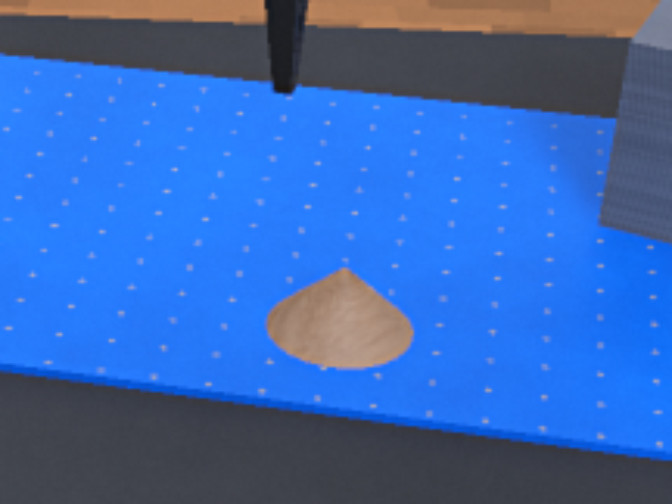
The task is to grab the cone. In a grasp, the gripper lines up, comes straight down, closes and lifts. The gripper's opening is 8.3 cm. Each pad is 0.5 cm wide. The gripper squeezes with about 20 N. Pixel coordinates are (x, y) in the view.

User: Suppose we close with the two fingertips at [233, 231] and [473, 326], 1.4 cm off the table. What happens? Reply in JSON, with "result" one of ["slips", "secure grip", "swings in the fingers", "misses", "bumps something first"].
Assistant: {"result": "slips"}
